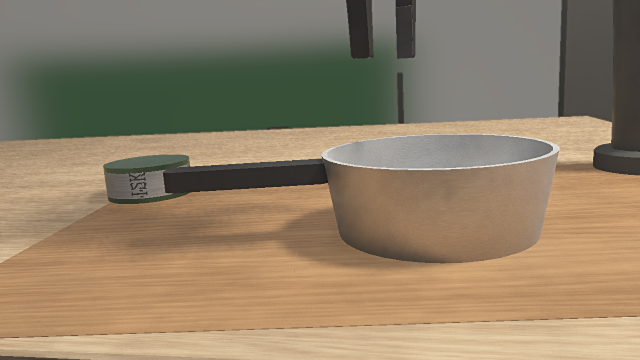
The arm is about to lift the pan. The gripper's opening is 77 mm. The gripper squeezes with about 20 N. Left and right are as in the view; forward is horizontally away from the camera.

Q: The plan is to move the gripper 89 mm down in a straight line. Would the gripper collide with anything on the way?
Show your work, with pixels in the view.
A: Path of the gripper's tip: (386, 58) to (390, 185)
Height above the table: 119 mm to 30 mm
Nothing is in the way.
Answer: No.
